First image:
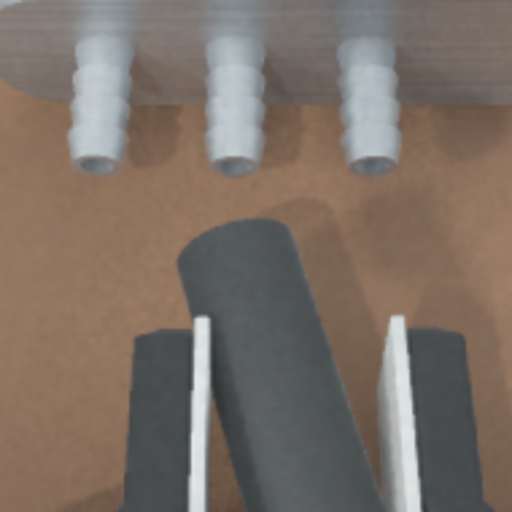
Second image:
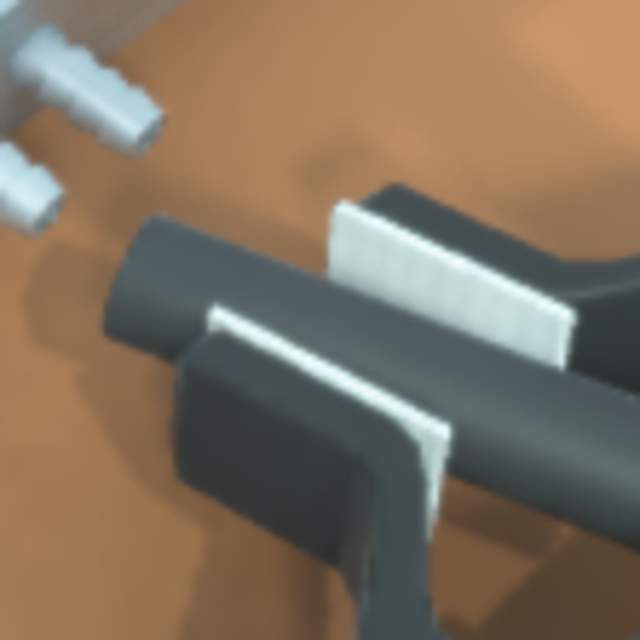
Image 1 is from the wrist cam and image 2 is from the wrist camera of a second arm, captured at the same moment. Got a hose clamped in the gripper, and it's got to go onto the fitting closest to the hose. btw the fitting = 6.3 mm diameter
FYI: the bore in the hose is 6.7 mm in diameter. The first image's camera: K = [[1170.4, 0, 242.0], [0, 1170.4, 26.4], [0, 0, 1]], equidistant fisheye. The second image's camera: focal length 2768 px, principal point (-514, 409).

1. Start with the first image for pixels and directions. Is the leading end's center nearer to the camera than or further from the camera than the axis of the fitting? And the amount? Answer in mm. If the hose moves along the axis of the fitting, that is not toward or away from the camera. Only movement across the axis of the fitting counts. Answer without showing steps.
0.1 mm nearer
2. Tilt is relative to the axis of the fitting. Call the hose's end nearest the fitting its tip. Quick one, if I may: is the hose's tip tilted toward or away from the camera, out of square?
Away
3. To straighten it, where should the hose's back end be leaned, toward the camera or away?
It should be leaned away from the camera.
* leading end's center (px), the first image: (234, 248)
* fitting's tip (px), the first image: (234, 167)
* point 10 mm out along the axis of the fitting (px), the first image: (233, 260)
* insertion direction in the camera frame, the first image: [0.00, -0.84, 0.55]
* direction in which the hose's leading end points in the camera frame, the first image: [-0.26, -0.75, 0.60]
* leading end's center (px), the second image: (127, 274)
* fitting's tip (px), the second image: (48, 216)
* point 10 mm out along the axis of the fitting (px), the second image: (137, 283)
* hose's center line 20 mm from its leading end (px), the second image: (352, 362)
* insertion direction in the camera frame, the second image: [-0.69, -0.61, 0.40]
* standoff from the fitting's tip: 8.9 mm
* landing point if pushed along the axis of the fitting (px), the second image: (48, 215)
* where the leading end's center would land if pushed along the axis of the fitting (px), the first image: (234, 166)
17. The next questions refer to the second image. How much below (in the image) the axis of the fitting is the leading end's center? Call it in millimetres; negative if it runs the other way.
-0.1
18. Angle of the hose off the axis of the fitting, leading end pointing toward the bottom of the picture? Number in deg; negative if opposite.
+15
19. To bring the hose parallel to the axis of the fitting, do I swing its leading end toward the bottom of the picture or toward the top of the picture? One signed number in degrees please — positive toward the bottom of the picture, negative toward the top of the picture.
-15
